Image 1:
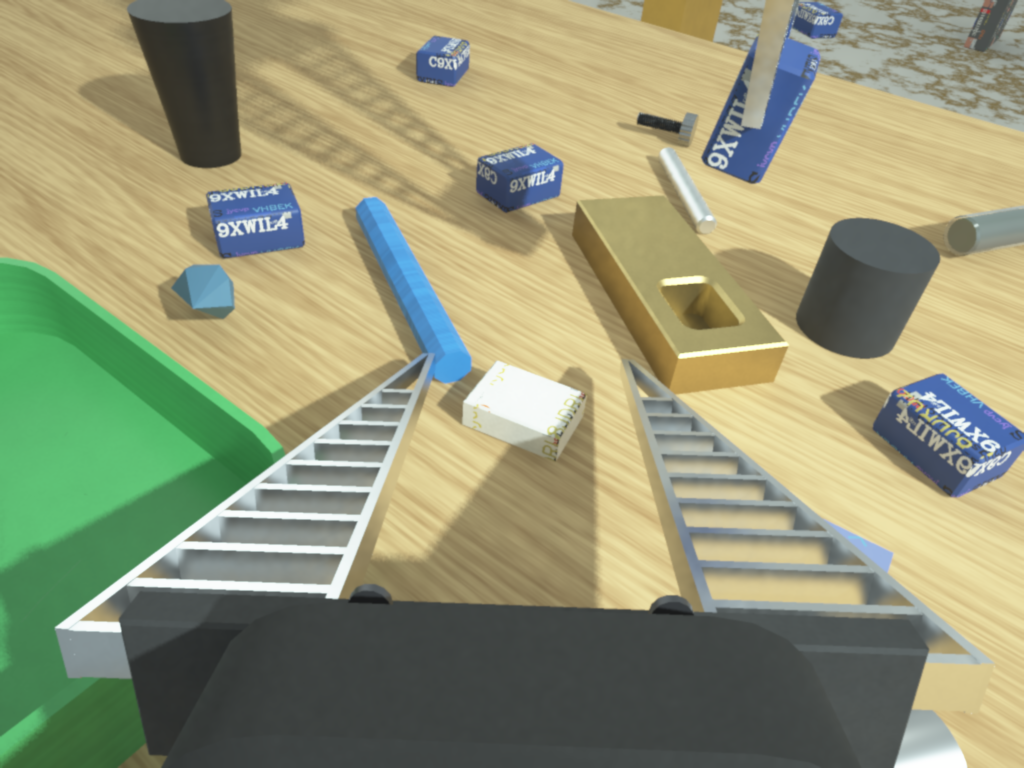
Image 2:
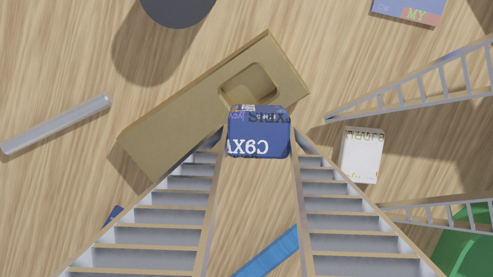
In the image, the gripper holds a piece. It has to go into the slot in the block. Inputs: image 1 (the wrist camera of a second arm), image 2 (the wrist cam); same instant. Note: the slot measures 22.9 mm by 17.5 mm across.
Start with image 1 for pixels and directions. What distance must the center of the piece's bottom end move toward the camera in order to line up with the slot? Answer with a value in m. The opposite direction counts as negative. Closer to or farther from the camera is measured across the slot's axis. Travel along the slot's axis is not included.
-0.0037
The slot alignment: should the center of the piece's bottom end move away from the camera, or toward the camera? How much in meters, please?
away, 0.0037 m
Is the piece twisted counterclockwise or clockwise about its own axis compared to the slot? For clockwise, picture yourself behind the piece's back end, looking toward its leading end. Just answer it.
clockwise
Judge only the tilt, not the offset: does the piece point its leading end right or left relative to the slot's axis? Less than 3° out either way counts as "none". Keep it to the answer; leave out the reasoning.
left
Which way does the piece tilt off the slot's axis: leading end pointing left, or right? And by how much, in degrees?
left, 9.5°
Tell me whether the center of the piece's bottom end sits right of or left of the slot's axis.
left
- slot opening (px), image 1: (699, 301)
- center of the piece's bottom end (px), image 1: (734, 159)
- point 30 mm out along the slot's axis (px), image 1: (727, 210)
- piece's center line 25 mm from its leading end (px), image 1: (782, 61)
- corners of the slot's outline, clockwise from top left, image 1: (657, 282), (709, 277), (744, 322), (689, 328)
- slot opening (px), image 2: (248, 91)
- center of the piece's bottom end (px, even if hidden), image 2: (257, 124)
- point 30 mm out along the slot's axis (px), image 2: (248, 109)
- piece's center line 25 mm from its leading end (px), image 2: (258, 134)
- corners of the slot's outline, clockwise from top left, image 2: (217, 90), (258, 61), (280, 93), (239, 120)
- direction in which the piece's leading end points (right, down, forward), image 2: [0.00, -0.17, 0.99]
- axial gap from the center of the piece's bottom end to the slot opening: 0.0457 m
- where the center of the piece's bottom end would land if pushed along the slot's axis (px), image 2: (256, 95)
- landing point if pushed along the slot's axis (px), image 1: (691, 306)
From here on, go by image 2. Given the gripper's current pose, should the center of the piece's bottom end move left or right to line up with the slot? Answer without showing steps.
left
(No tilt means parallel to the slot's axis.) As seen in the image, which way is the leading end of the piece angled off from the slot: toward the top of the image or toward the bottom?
bottom
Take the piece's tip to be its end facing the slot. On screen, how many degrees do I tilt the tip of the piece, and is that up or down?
9.5°, up
